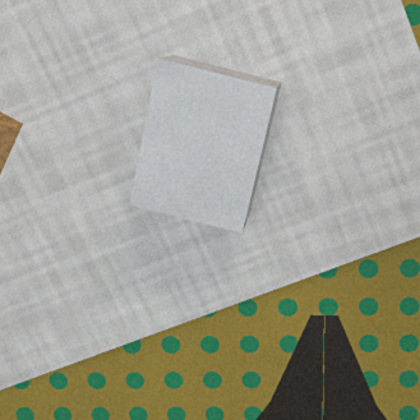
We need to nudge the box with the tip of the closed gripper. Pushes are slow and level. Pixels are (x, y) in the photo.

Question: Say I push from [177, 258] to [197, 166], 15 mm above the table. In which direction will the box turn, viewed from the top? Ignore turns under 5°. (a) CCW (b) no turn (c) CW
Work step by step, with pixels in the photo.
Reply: In the photo, it goes mostly up.
The center of mass is at [207, 142].
The push's line passes through the center of mass.
Pushing up, through the center of mass, slides it with almost no turn.
Answer: b
